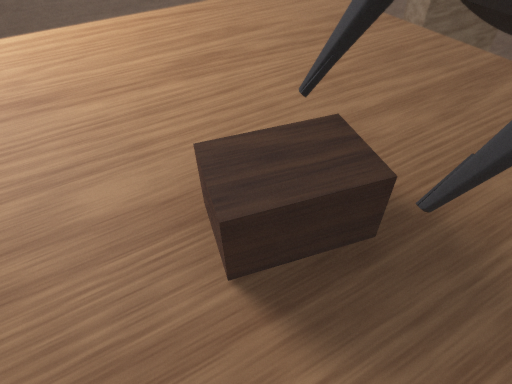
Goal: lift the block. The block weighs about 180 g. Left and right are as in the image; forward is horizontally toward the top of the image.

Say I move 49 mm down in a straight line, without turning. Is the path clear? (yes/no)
yes
